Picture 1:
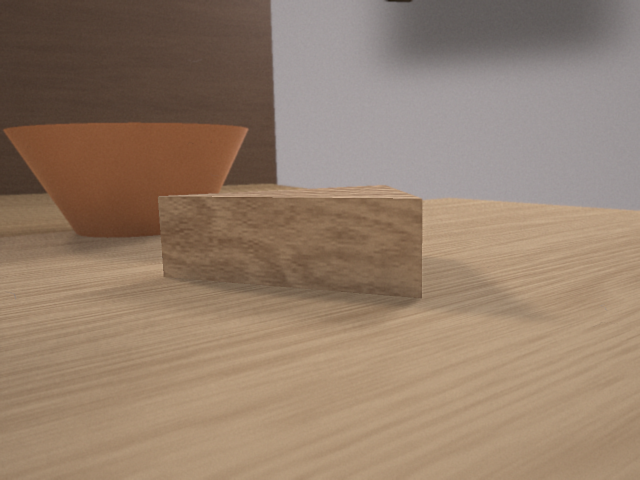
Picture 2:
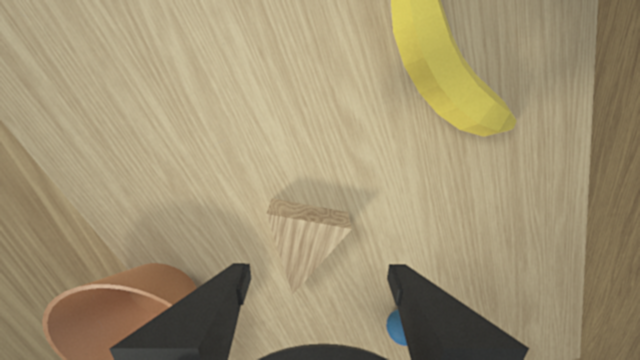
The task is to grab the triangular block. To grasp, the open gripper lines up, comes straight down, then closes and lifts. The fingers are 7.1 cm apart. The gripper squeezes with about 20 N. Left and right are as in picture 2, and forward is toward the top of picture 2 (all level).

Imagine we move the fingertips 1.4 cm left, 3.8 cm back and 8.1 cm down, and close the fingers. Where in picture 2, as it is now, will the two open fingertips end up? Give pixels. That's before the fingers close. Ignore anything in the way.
(261, 237) and (343, 238)

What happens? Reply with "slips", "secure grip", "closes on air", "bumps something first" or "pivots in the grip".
secure grip

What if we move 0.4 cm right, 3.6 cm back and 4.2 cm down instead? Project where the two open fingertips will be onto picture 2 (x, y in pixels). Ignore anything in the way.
(275, 268) and (373, 268)

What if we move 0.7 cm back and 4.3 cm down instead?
(266, 233) and (370, 233)

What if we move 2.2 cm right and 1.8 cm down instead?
(296, 248) and (417, 249)

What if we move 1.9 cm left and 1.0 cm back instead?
(216, 285) and (349, 285)

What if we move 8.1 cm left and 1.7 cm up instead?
(62, 298) and (220, 298)

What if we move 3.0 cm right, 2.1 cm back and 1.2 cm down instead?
(309, 283) and (428, 284)

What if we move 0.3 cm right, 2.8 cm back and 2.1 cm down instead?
(268, 280) and (380, 280)
